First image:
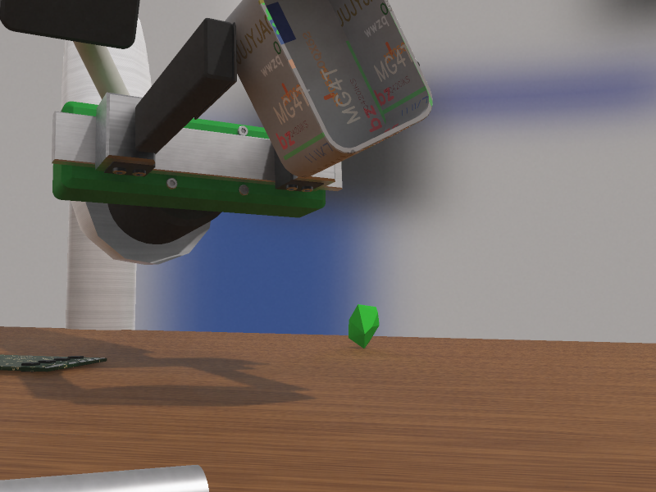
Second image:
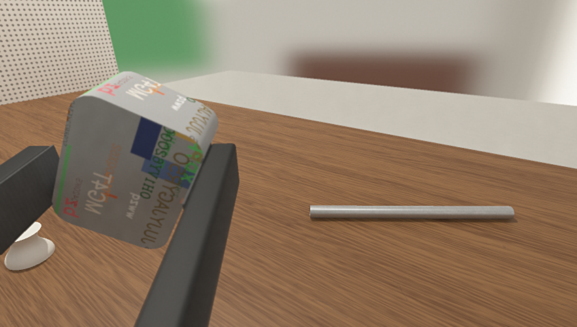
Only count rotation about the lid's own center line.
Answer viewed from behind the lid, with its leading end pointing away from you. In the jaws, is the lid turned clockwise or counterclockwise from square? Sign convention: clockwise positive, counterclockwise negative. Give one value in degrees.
28

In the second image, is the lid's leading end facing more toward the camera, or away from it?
away

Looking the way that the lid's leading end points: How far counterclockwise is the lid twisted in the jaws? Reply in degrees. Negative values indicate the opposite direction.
-28
